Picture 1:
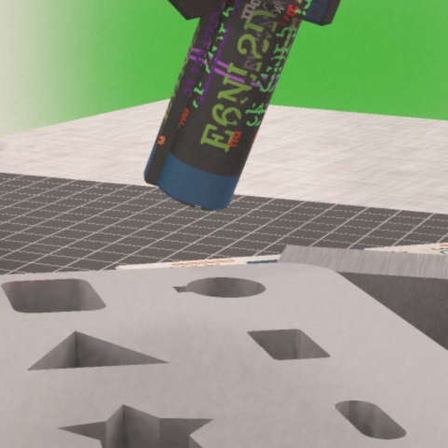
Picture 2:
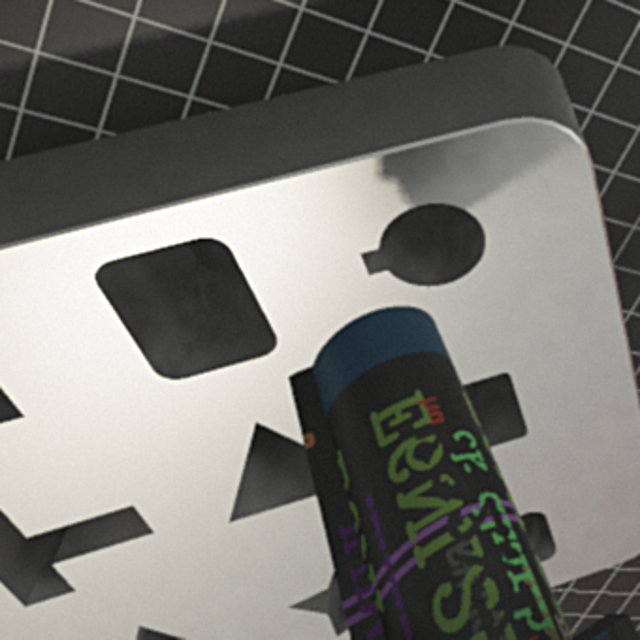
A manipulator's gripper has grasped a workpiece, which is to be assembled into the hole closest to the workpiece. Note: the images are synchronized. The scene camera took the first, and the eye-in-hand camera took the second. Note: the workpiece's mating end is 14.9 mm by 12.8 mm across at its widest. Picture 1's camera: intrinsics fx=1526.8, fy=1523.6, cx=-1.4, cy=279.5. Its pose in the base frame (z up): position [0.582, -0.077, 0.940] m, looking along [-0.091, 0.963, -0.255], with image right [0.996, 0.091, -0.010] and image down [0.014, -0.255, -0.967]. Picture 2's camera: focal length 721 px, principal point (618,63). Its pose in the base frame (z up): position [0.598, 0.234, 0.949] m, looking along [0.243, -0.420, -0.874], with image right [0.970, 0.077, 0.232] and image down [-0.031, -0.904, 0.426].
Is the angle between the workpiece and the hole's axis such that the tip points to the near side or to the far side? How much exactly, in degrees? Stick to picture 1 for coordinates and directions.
far side, 8°
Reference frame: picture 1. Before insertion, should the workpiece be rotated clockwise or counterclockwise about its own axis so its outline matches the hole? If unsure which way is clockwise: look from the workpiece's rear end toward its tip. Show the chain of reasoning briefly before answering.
Across its tip, its midline runs from (152,183) to (229,206)
Matched to the hole, that would run from (153,185) to (228,203)
So it's rolled about 9° clockwise
Final answer: counterclockwise
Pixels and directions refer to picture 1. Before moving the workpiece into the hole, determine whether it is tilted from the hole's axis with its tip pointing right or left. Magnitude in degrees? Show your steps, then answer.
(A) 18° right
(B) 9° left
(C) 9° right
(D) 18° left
Tip at (191,194)
30 mm back along its center line: (255,25)
If it were straight, that would be at (195,11)
The difference has a component of 60.8 px right
At about 6.37 px/mm, that's 60.8 / 6.37 = 9.5 mm
Its rear end leans asin(9.5 / 30) = 18° that way, so its tip points left
Final answer: D
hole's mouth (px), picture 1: (225,287)
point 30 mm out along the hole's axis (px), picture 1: (230,109)
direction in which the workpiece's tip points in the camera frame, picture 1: [-0.29, 0.87, 0.41]
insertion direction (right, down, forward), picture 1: [0.01, 0.97, 0.25]
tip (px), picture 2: (374,345)
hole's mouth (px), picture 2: (433,246)
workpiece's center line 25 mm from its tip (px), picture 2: (459,585)
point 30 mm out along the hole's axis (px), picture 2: (435,459)
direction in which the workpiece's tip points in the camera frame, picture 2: [-0.51, -0.52, 0.68]
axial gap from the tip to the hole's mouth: 15.7 mm
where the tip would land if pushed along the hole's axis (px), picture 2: (382,249)
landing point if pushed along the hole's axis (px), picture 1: (189,286)
